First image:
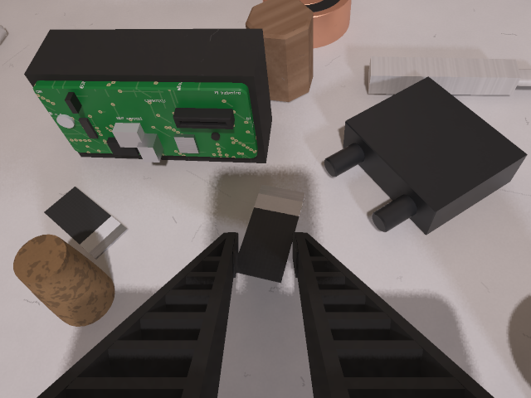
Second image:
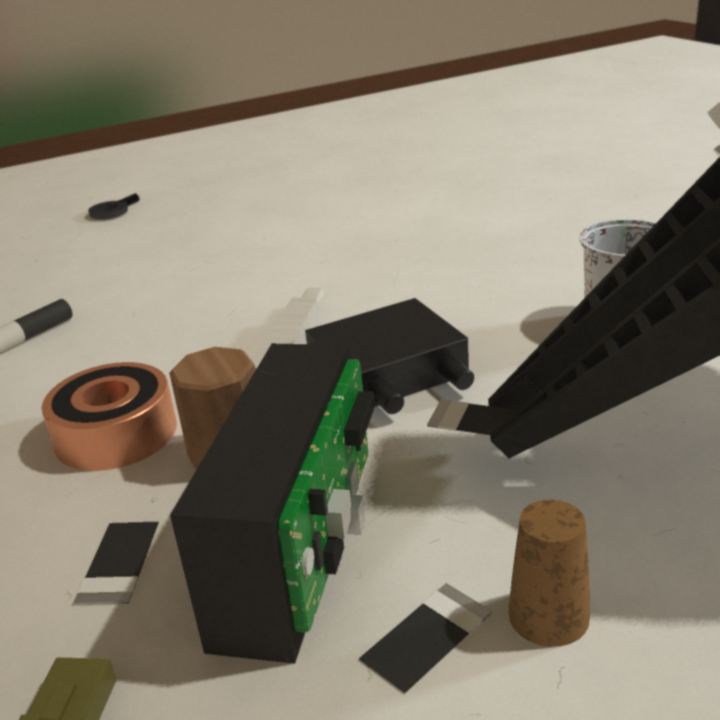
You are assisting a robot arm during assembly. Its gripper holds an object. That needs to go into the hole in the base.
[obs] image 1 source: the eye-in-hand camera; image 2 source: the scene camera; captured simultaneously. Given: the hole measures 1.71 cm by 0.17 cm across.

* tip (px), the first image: (283,189)
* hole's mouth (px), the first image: (202,123)
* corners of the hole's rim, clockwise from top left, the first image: (179,121), (225,122), (226,126), (180,125)
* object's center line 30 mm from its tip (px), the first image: (260,263)
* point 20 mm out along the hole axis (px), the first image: (191,168)
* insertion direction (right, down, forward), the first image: [0.11, -0.84, 0.54]
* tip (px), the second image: (434,412)
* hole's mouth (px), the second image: (368,418)
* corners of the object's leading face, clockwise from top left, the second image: (440,398), (441,401), (426,426), (426,424)
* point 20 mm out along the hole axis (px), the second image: (433,421)
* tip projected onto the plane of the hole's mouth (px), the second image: (388,410)
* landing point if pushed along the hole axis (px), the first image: (286,155)
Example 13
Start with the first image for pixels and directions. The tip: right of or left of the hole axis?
right
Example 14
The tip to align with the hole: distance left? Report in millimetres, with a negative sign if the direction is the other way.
32.6
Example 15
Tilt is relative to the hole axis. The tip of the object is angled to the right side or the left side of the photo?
It is angled to the right side.
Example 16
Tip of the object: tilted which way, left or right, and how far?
8.9° to the right
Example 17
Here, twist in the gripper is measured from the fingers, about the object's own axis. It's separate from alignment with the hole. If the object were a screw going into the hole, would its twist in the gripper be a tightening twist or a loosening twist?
It would be a loosening twist of 4.2 degrees.
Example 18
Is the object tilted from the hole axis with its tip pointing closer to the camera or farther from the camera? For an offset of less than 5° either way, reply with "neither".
neither
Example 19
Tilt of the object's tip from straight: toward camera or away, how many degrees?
Toward, 2.1°
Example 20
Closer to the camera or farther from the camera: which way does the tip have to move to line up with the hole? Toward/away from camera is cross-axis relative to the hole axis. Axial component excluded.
closer
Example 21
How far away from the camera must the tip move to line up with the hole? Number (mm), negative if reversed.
-9.4
